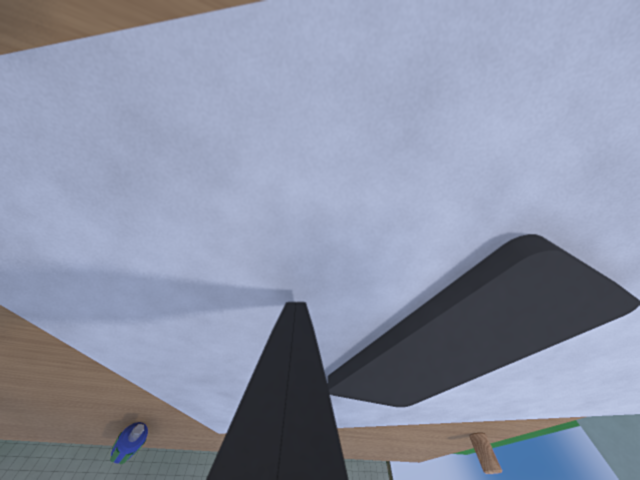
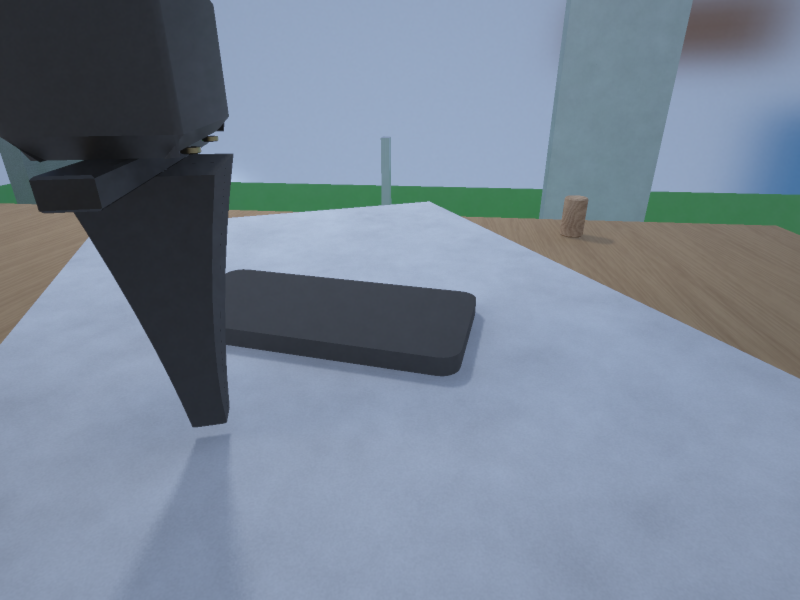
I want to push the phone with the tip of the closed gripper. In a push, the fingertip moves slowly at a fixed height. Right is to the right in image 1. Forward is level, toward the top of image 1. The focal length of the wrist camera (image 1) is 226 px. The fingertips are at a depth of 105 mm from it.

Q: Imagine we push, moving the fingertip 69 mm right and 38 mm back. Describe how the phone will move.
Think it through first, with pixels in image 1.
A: The push goes from (296, 307) to (422, 346).
In image 1, it goes mostly right.
The center of mass is at (442, 352).
The push's line passes through the center of mass.
Pushing right, through the center of mass, slides it with almost no turn.
Answer: It slides along with almost no turn.

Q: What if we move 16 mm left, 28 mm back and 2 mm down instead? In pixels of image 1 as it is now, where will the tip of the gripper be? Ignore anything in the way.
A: (270, 335)
